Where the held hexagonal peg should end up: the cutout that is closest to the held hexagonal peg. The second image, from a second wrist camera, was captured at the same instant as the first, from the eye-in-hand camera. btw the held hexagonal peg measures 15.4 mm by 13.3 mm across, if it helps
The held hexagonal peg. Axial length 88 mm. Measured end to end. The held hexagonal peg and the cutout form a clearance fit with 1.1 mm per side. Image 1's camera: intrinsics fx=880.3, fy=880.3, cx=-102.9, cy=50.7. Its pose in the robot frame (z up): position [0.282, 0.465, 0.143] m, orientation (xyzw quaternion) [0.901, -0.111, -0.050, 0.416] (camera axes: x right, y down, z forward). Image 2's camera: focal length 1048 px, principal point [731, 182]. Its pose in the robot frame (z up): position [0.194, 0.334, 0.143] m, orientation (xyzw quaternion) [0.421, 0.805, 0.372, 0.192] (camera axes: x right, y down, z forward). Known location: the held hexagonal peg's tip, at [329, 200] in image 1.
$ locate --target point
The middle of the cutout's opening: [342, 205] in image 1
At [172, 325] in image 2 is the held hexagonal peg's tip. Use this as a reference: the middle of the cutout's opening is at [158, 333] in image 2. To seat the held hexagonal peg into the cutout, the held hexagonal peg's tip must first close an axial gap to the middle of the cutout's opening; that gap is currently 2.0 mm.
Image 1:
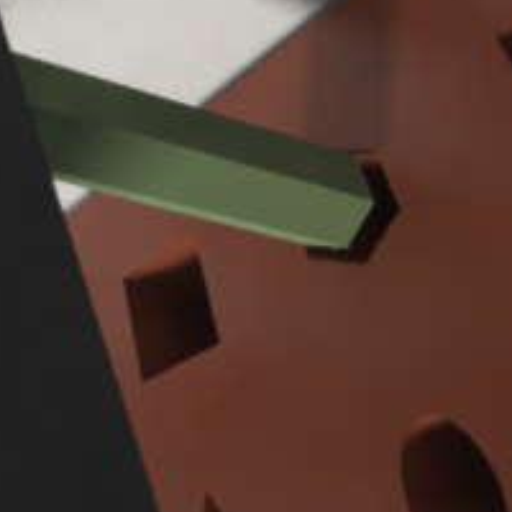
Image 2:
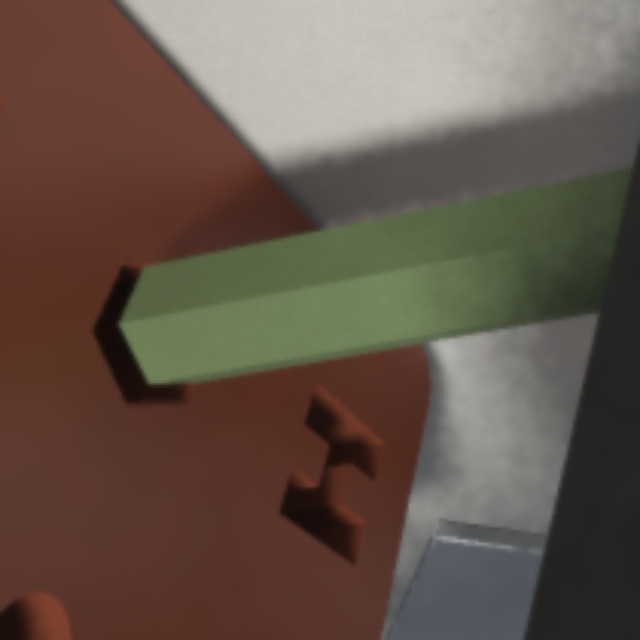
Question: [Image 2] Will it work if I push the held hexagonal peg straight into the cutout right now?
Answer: Yes. It's lined up and straight, so slide it straight in.
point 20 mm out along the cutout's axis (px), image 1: [238, 172]
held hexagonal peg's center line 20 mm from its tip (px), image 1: [220, 170]
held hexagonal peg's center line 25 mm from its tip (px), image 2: [361, 289]
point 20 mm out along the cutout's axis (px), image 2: [310, 308]
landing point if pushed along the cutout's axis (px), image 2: [157, 328]
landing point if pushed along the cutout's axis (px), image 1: [339, 203]
